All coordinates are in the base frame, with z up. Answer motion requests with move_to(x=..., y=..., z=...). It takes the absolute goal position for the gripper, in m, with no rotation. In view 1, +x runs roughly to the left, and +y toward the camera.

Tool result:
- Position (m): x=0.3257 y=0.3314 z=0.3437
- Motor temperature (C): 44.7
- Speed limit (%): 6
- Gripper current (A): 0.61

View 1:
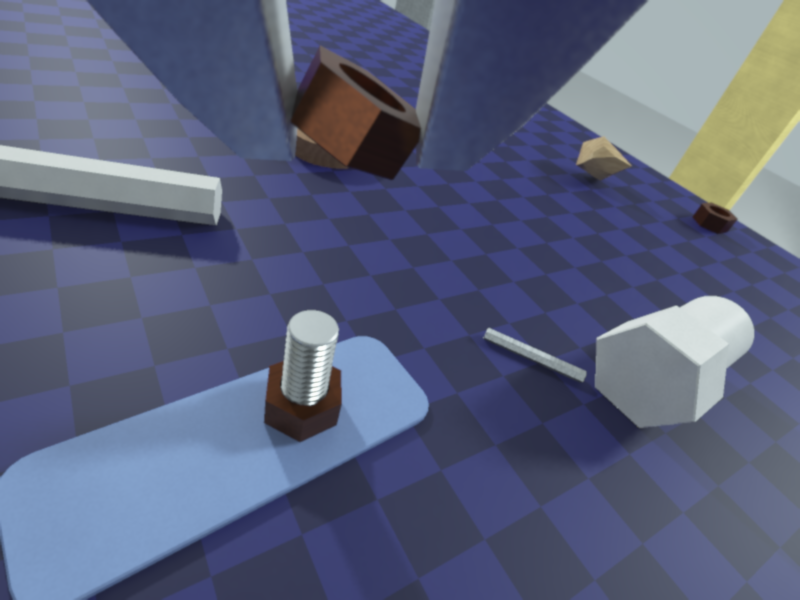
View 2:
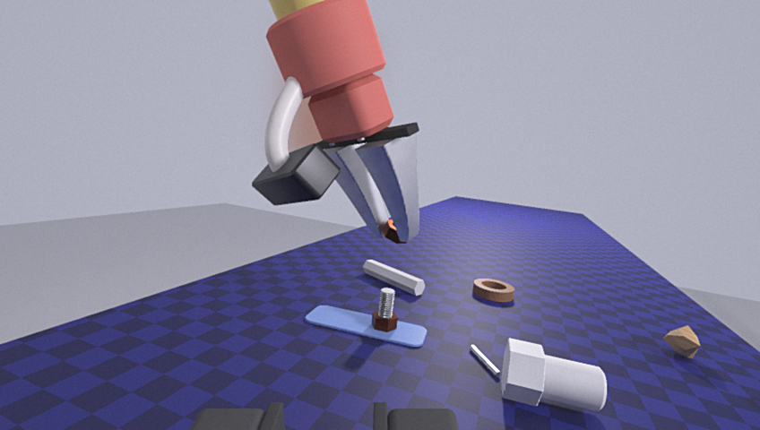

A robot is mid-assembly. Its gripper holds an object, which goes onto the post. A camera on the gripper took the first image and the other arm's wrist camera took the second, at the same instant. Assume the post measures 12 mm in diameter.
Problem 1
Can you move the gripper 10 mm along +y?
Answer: move_to(x=0.3257, y=0.3414, z=0.3437)
